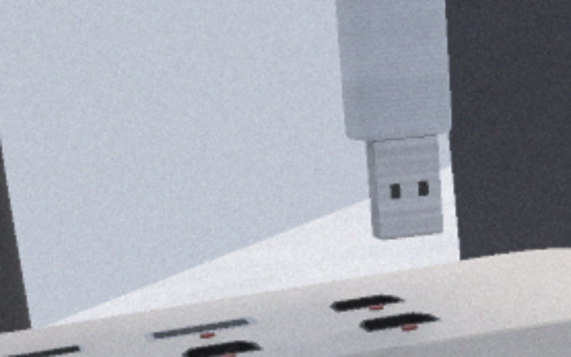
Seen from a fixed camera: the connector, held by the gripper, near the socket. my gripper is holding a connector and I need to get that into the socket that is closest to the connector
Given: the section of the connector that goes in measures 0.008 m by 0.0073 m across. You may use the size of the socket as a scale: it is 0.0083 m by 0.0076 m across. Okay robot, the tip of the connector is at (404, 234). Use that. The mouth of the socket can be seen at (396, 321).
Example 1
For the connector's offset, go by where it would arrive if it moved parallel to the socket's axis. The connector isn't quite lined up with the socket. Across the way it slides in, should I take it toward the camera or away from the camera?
toward
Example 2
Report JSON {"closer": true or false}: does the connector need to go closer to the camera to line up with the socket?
{"closer": true}
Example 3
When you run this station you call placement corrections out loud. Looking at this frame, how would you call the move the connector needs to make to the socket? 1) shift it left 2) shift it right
1
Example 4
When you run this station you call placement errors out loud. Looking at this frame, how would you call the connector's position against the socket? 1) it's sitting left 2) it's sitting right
2
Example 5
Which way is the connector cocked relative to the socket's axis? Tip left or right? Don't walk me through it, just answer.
Left
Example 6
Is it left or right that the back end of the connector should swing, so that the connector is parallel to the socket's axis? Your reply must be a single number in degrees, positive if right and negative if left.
-2.1
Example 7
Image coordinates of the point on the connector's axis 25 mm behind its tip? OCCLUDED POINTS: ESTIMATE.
(390, 24)
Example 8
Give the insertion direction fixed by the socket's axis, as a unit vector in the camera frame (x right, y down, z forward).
[0.13, 0.94, 0.33]
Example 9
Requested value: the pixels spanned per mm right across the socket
8.0
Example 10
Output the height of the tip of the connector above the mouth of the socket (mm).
9.9 mm
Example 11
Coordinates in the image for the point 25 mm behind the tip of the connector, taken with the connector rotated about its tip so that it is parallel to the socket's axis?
(383, 24)
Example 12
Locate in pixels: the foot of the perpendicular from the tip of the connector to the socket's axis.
(387, 241)
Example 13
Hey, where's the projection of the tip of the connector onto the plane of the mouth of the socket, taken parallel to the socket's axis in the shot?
(412, 313)
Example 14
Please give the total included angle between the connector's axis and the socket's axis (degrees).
2.3°
